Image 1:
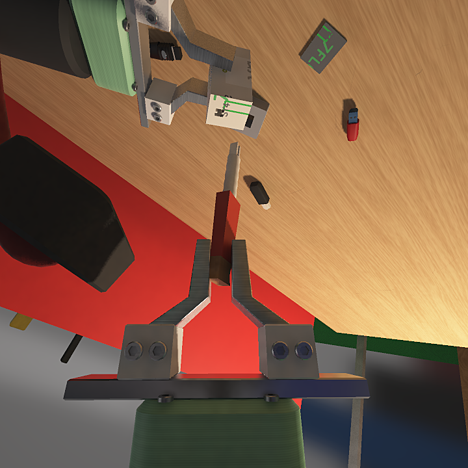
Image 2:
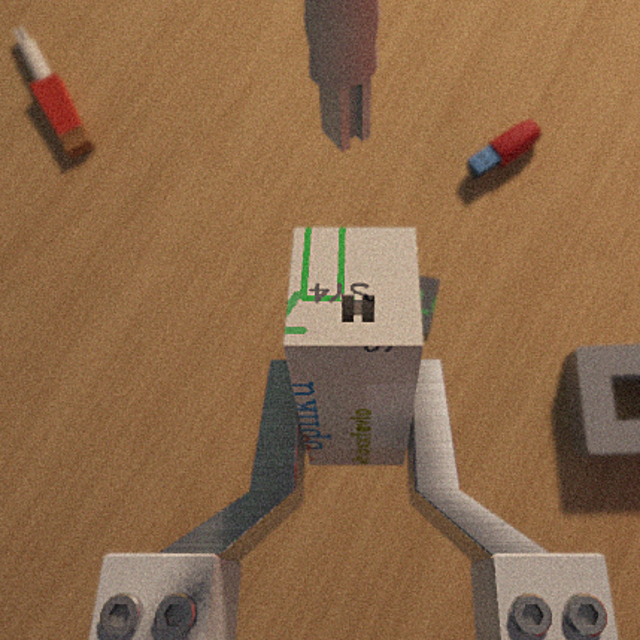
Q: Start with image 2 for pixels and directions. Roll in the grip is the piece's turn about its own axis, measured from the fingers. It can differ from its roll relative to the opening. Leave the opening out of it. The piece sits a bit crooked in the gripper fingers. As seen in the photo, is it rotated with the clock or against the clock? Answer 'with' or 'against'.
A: against
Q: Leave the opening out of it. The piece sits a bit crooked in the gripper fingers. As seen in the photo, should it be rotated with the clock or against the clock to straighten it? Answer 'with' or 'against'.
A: with
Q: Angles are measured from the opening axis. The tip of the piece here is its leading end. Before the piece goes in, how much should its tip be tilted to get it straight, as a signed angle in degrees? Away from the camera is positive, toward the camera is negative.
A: -6°
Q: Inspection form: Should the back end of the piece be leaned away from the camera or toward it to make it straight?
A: The back end should be leaned 6° away from the camera.
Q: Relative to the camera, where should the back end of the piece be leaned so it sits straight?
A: Away from the camera
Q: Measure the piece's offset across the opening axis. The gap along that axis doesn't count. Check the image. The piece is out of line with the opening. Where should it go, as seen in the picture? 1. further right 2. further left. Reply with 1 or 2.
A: 1
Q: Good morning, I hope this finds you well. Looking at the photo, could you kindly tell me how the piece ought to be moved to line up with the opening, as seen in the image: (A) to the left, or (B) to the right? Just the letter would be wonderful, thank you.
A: B
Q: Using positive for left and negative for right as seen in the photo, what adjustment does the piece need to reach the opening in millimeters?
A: -1.0 mm
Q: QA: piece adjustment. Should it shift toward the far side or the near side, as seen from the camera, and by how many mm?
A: Near side, 9.1 mm
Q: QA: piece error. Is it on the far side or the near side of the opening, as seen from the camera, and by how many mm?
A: Far side, 9.1 mm
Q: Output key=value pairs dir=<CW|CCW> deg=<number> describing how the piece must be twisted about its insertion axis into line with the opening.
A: dir=CW deg=36
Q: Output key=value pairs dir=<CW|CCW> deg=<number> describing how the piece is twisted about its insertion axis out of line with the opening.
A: dir=CCW deg=36
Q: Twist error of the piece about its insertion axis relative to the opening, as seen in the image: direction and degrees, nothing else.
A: counterclockwise 36°
